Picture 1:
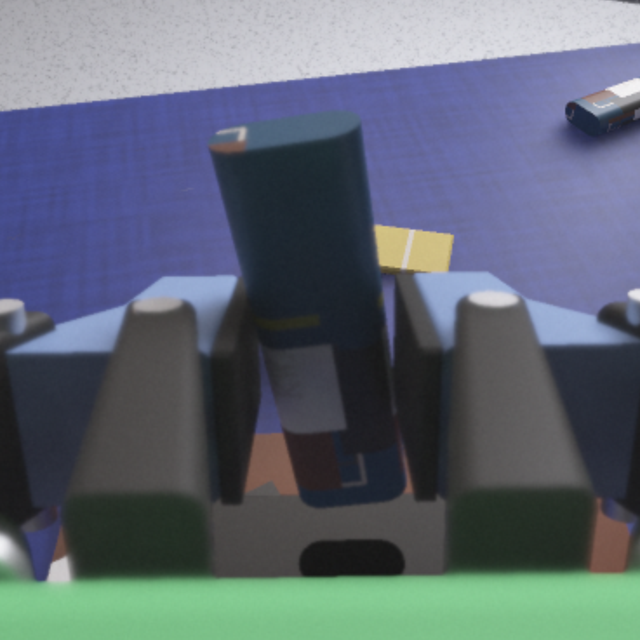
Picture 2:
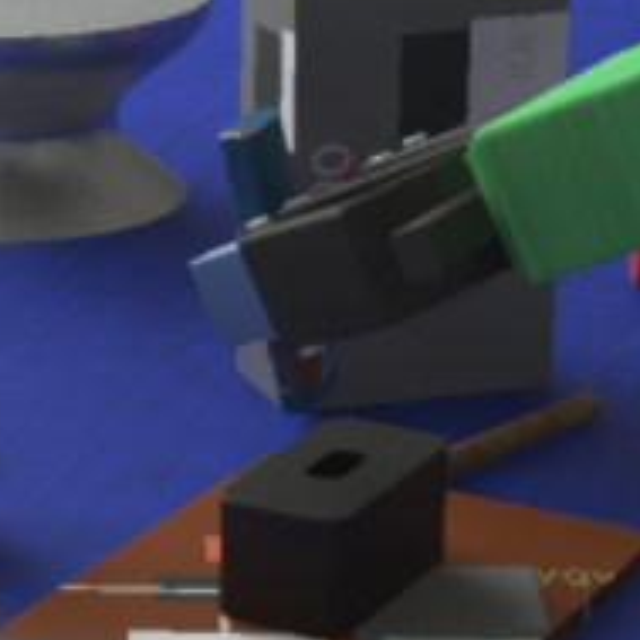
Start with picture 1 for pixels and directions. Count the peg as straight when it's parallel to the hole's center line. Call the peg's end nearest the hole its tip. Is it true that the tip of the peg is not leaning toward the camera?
No

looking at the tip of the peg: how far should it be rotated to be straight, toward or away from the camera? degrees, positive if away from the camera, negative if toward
+10°

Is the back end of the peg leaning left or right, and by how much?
Left, 9°

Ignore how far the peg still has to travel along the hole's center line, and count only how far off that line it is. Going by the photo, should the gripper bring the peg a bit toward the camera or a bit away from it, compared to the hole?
A bit toward the camera, 5.4 mm.

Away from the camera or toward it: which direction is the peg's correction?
Toward the camera.
